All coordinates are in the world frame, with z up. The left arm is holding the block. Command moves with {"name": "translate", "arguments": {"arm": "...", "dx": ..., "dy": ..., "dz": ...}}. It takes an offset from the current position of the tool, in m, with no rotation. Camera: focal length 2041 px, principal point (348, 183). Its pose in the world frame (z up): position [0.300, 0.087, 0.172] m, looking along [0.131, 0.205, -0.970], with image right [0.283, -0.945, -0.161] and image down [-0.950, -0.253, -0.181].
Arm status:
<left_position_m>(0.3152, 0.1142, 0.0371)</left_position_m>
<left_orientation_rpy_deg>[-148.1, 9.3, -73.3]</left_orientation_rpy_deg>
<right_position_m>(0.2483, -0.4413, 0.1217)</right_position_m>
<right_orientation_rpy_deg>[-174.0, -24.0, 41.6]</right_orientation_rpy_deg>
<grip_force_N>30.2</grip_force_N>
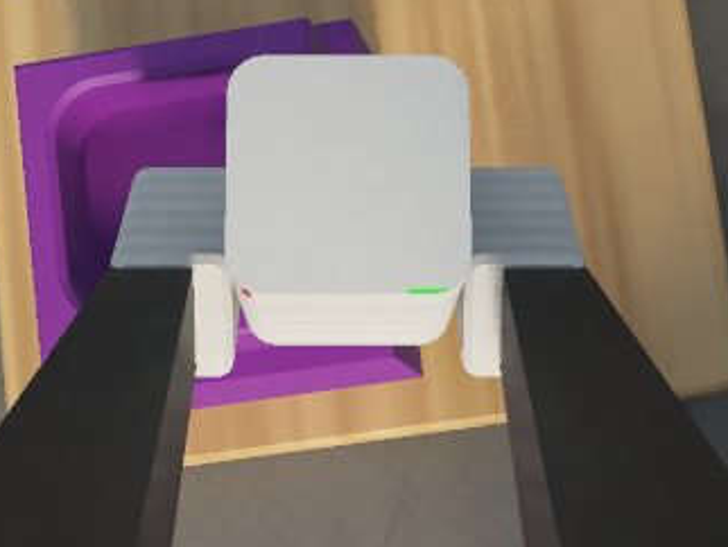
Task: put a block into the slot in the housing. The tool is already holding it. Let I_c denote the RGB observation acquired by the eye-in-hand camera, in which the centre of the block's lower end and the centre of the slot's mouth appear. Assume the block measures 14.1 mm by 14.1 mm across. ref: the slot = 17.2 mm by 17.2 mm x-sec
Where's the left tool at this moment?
(0.3152, 0.1142, 0.0371)
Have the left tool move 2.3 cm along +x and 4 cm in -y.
{"name": "translate", "arguments": {"arm": "left", "dx": 0.0230, "dy": -0.0400, "dz": 0.0000}}
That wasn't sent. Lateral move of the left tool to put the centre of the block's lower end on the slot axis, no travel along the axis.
{"name": "translate", "arguments": {"arm": "left", "dx": 0.0008, "dy": 0.0139, "dz": 0.0000}}
